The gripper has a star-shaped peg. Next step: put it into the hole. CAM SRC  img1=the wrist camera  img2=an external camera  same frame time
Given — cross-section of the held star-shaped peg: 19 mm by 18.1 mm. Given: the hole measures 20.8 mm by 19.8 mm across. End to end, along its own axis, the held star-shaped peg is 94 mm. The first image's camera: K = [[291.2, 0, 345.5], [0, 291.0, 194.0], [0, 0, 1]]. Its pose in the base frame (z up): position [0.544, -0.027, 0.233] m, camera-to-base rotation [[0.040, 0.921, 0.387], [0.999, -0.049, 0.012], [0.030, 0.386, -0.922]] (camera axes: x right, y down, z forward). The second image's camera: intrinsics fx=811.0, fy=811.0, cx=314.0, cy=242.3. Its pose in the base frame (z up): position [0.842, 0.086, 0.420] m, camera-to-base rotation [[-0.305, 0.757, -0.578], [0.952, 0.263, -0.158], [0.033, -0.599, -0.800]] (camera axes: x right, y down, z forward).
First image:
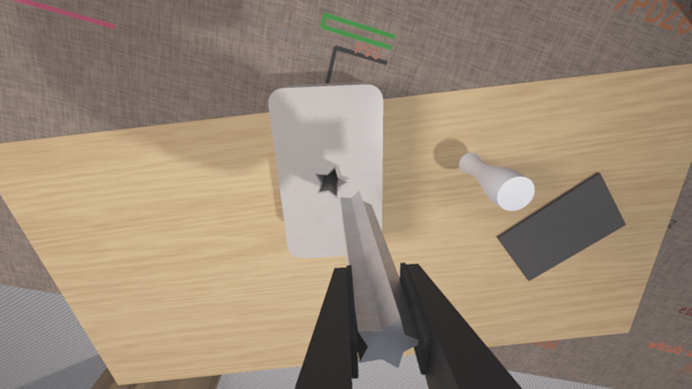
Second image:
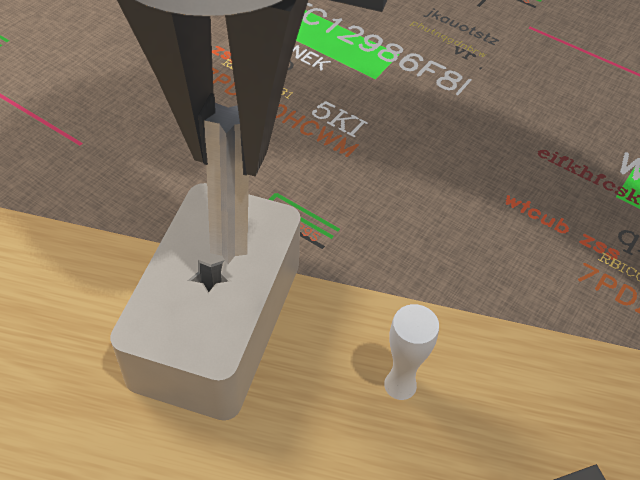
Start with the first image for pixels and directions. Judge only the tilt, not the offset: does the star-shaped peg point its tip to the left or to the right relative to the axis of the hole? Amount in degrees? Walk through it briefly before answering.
Tip at [354, 205]
50 mm back along its center line: [366, 254]
If it were straight, that would be at [361, 256]
The difference has a component of 5.0 px to the right
At about 2.4 px/mm, that's 5.0 / 2.4 = 2.1 mm
Its back end leans asin(2.1 / 50) = 2° that way, so its tip points to the left
Final answer: 2 deg left
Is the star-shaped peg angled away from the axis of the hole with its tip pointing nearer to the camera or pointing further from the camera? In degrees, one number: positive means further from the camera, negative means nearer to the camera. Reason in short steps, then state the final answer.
If it were straight, the star-shaped peg would be seen about 25° from end-on
It's seen about 25° from end-on
Its back end leans 25 - 25 = 0°
Final answer: 0
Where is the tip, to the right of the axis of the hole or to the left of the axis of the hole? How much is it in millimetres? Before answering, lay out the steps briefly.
Tip at [354, 205], hole at [331, 183]
Gap along the axis ≈ 33.3 mm
Pushed straight in, it lands at [351, 185]
Its miss has a component of 20.5 px to the right
Scale that way ≈ 1.47 px/mm
Offset = 20.5 / 1.47 = 13.9 mm
Final answer: 13.9 mm right
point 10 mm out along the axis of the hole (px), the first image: [330, 188]
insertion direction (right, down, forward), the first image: [-0.03, -0.39, 0.92]
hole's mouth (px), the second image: [210, 275]
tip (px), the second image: [229, 249]
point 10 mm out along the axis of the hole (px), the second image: [208, 264]
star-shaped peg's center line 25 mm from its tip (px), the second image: [228, 218]
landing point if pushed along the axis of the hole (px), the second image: [232, 284]
